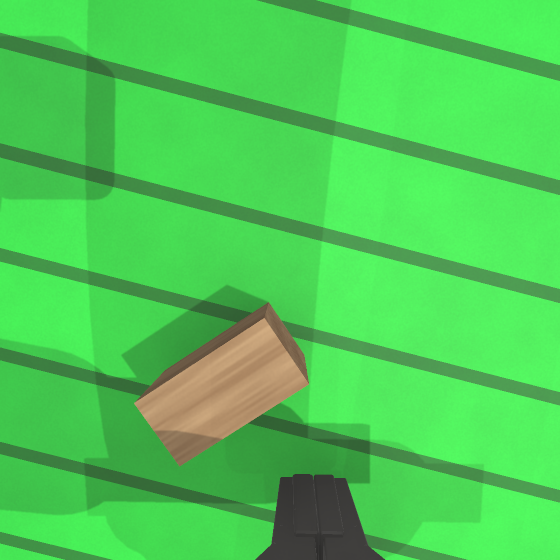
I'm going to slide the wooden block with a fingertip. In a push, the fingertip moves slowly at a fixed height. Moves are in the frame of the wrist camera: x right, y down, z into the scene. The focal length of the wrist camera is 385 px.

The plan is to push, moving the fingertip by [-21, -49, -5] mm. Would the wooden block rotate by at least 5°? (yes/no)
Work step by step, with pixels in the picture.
The push goes from [312, 494] to [250, 351].
In the picture, it goes mostly up.
The center of mass is at [228, 376].
The push's line passes right of the center of mass.
Pushing up, right of the center of mass, turns it counterclockwise.
Answer: yes

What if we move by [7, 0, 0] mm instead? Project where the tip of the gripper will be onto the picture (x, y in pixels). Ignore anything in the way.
[333, 494]

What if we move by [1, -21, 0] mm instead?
[315, 433]
